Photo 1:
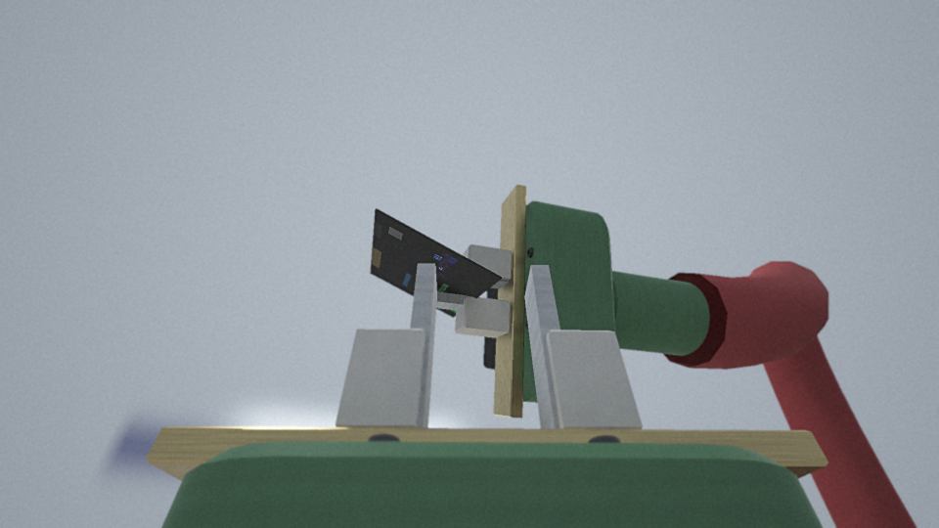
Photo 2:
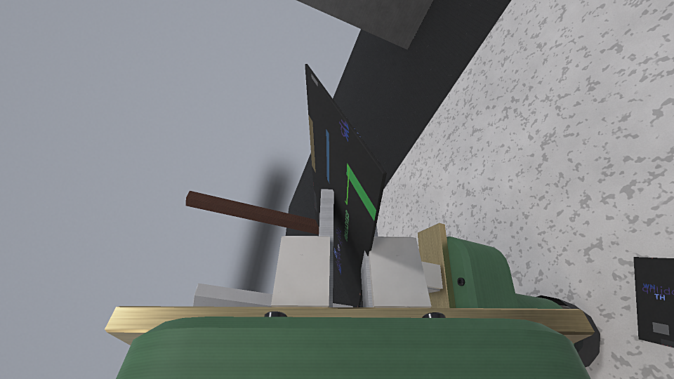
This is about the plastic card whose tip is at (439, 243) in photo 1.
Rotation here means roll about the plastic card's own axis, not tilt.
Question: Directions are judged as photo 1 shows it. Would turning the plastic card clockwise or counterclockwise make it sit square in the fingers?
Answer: Counterclockwise
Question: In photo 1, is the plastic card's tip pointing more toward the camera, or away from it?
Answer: Toward
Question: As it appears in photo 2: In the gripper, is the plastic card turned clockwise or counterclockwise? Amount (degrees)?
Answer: Counterclockwise, 22°
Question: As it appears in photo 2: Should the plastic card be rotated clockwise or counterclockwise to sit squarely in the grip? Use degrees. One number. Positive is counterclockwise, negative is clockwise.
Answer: -22
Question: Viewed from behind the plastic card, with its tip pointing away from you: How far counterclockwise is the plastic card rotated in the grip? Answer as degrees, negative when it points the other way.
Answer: 22
